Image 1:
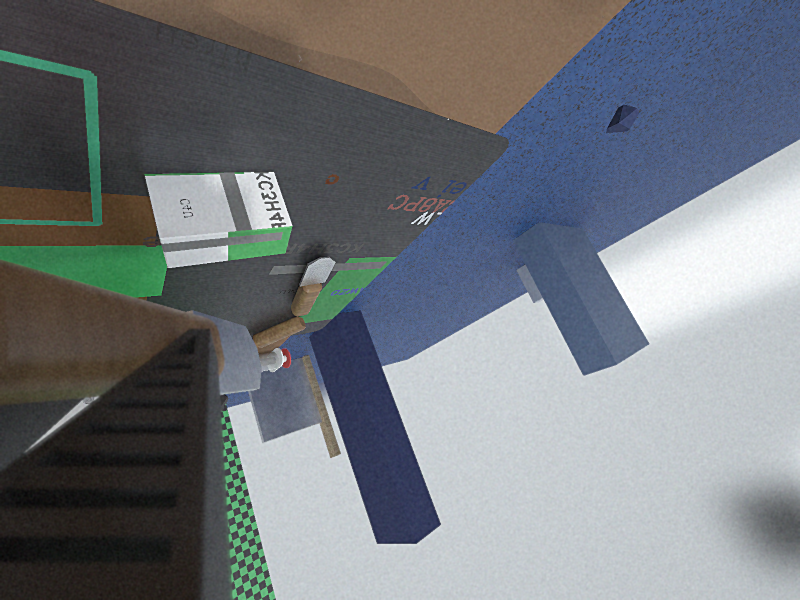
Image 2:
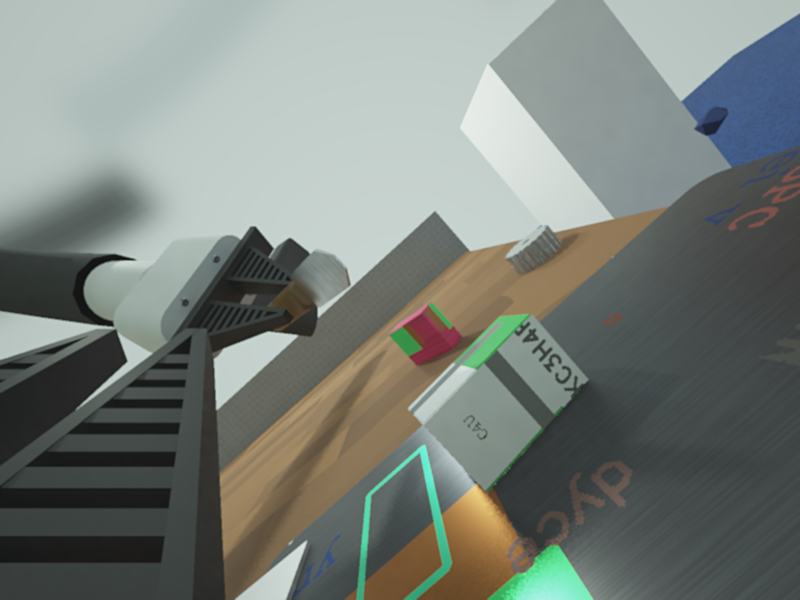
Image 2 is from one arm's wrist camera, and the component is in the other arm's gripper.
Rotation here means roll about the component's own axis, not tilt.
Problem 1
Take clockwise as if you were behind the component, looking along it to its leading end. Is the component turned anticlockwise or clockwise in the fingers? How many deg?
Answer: Anticlockwise, 16°

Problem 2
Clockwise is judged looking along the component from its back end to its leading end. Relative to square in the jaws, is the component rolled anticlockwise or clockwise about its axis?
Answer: Anticlockwise

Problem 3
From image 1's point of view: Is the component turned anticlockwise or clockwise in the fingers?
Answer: Anticlockwise
